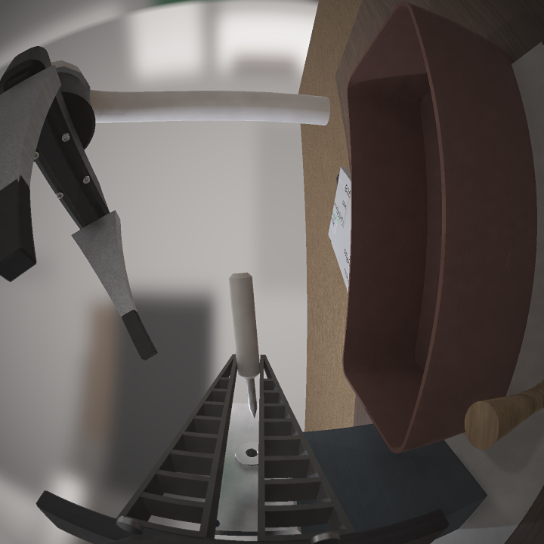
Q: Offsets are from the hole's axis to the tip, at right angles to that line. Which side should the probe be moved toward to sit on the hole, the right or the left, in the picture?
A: left
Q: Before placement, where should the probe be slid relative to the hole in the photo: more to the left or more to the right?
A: It should be slid more to the left.
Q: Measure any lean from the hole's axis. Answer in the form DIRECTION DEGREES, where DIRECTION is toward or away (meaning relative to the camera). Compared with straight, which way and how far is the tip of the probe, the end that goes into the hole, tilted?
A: toward 8
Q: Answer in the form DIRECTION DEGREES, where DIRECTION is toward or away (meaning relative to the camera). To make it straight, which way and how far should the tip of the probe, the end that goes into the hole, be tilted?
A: away 8
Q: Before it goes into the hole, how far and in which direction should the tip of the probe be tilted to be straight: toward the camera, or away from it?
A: 8° away from the camera
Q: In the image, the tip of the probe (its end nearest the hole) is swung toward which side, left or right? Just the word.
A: right
